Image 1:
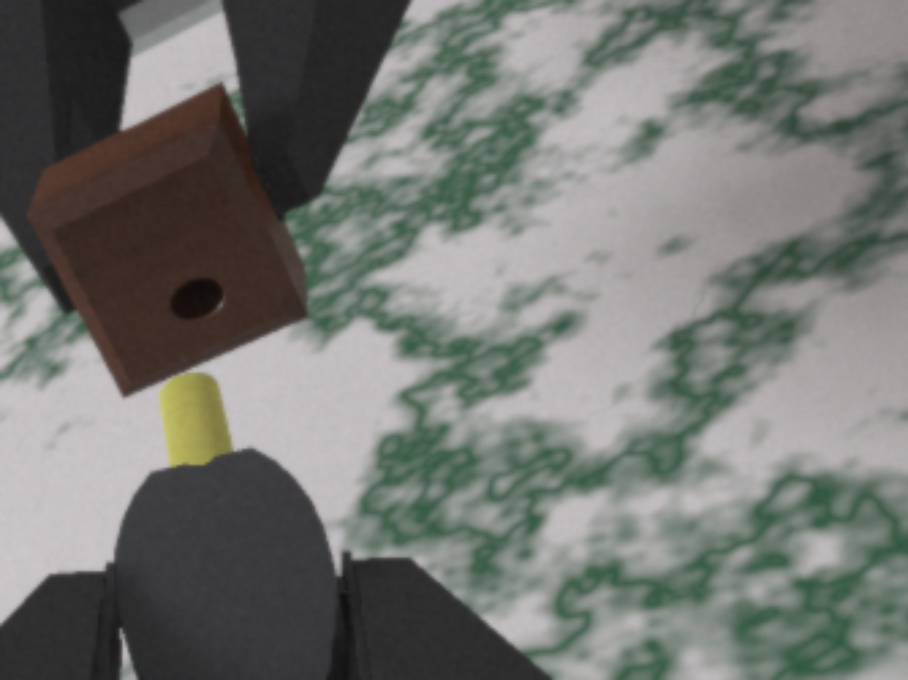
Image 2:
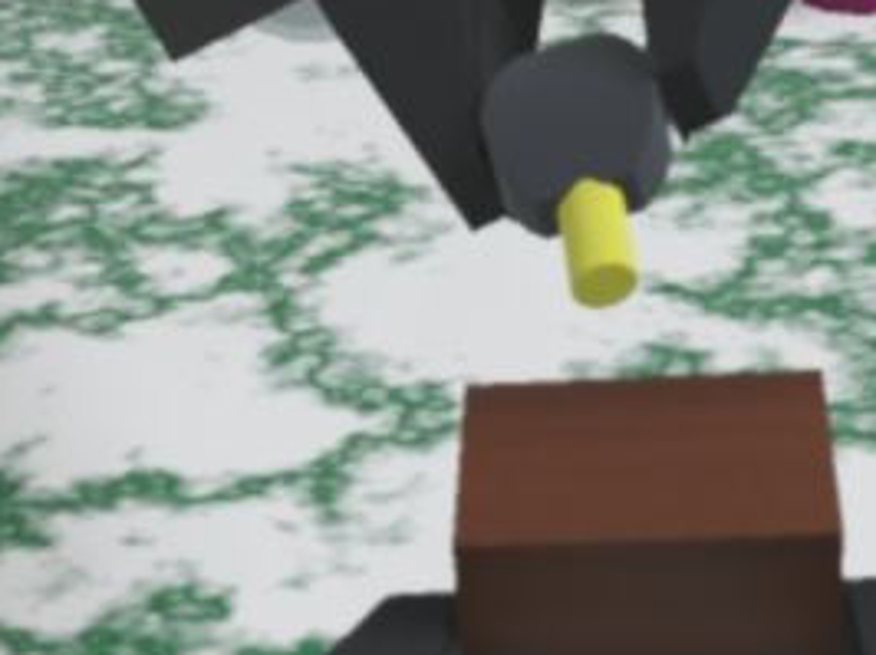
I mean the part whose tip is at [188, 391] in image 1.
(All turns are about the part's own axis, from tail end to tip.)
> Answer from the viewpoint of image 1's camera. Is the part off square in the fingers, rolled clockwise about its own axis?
No
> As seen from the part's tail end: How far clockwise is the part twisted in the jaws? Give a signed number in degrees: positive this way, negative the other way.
-10
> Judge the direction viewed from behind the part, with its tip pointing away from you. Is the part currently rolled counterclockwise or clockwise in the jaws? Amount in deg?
10 degrees counterclockwise
